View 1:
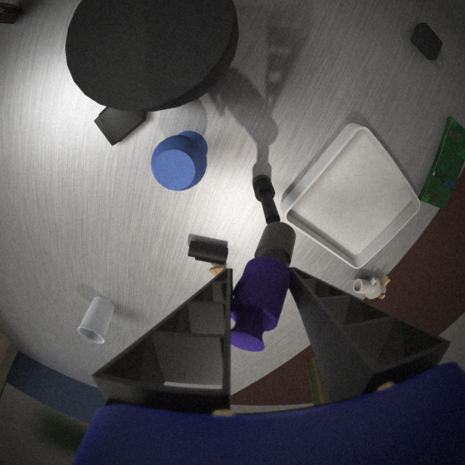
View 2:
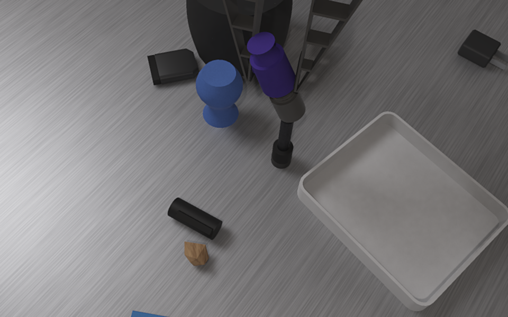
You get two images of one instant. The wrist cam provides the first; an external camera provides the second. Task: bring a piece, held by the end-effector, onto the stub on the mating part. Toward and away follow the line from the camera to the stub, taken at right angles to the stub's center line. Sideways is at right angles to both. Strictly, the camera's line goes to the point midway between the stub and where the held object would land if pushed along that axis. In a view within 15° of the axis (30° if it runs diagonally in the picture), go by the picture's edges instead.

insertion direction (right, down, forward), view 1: [-0.01, -0.57, 0.82]
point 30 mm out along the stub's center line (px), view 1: (280, 246)
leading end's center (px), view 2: (291, 110)
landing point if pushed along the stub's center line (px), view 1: (275, 222)
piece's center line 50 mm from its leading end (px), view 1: (260, 295)
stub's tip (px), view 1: (273, 220)
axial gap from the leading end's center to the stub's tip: 15 mm
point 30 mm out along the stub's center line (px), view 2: (291, 96)
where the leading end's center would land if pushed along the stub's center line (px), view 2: (289, 121)

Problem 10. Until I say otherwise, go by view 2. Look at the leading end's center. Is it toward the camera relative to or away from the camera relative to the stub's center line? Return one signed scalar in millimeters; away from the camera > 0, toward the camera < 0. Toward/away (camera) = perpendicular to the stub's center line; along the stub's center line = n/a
-2

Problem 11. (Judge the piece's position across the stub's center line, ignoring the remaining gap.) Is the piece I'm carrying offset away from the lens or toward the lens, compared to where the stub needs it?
It's offset toward the lens.
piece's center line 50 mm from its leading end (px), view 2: (272, 69)
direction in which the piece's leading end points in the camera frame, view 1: [0.34, -0.59, 0.73]
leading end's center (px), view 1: (279, 235)
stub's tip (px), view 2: (287, 118)

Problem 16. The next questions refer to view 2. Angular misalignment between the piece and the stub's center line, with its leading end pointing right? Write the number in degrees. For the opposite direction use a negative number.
20

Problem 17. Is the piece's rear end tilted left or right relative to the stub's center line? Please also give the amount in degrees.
left, 20 deg
